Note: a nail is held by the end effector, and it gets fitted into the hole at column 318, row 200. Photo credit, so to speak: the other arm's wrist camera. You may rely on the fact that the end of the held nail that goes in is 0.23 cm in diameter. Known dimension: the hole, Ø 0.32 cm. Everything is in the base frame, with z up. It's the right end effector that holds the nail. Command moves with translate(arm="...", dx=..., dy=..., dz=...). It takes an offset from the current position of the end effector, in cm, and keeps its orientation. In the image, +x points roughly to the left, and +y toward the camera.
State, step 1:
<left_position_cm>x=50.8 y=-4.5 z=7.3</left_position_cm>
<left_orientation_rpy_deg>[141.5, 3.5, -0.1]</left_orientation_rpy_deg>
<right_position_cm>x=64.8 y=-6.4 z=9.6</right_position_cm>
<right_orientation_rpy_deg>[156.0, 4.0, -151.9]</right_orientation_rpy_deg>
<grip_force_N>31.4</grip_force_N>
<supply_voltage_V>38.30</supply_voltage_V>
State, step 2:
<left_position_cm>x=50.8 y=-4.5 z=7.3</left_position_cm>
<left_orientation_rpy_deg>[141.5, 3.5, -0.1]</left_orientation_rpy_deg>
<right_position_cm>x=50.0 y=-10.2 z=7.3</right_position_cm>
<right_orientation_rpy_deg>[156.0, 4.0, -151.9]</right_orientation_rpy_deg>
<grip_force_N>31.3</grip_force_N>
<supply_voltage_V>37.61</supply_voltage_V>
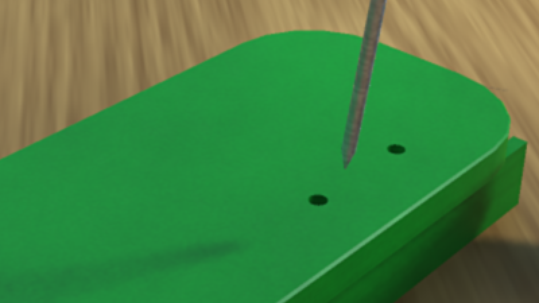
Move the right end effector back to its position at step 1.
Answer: translate(arm="right", dx=14.8, dy=3.8, dz=2.3)

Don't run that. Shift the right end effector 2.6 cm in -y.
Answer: translate(arm="right", dx=0.0, dy=-2.6, dz=0.0)
